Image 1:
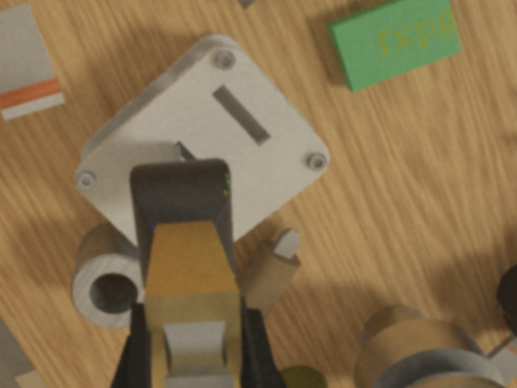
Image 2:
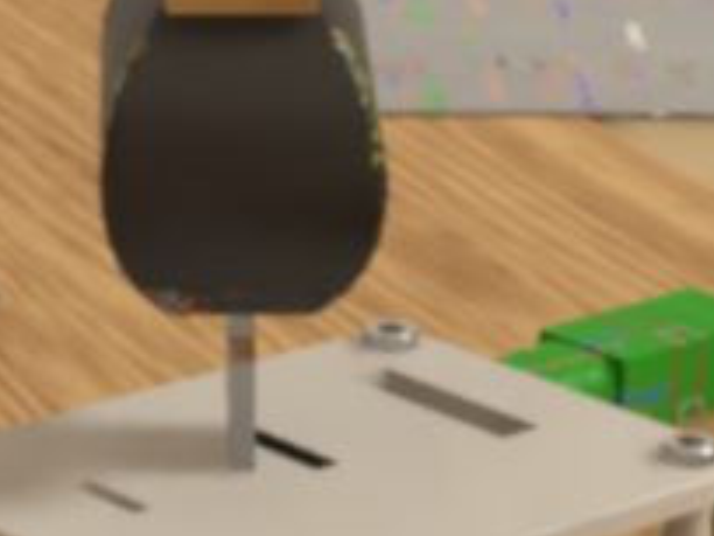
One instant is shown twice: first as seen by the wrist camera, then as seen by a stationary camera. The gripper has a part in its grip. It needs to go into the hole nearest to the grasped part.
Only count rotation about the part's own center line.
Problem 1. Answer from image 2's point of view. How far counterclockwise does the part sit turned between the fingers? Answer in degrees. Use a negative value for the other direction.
9
